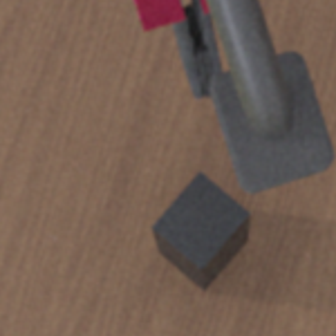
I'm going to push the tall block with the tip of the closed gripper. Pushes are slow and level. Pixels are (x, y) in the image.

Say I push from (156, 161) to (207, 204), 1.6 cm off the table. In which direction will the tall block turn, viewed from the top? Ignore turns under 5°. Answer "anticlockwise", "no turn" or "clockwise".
clockwise
